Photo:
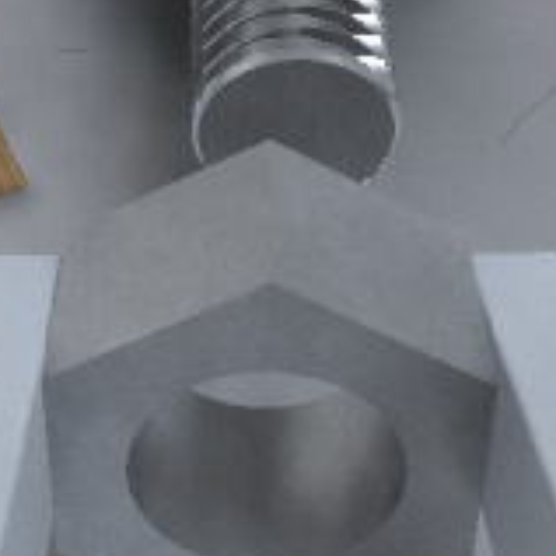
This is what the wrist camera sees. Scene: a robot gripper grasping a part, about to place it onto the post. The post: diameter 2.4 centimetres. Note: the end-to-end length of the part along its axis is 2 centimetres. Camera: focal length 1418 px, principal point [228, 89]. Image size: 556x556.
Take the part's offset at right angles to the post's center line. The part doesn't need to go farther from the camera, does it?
No, it doesn't.

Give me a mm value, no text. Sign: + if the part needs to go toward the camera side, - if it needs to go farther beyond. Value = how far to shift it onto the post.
4.2

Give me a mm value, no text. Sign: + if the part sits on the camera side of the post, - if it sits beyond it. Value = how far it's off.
-4.2

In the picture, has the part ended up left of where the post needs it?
Yes

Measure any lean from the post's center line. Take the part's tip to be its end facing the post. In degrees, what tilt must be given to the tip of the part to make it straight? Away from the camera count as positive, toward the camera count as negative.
-9°
